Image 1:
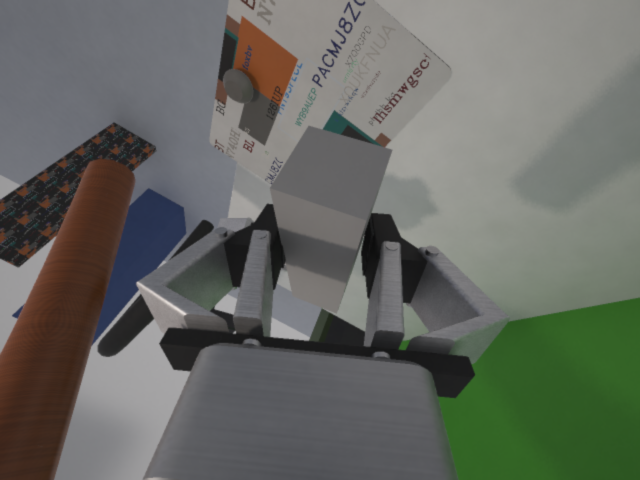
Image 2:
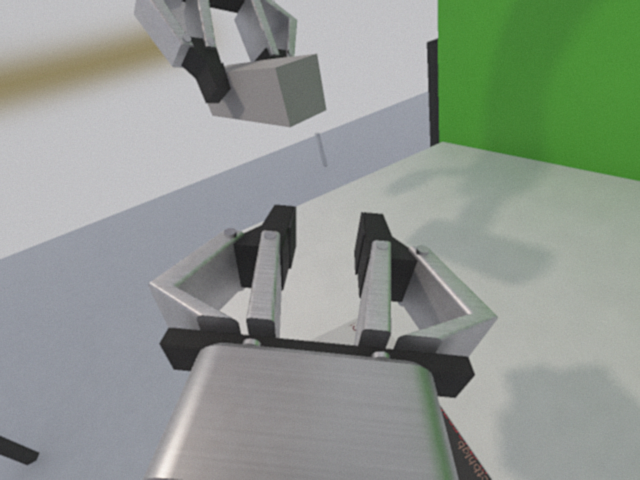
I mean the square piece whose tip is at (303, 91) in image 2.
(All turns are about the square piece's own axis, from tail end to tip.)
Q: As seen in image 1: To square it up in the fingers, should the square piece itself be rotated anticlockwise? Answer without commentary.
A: yes
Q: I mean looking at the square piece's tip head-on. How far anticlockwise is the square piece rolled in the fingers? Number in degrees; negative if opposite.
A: 16.4
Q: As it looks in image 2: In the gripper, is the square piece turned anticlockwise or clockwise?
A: anticlockwise
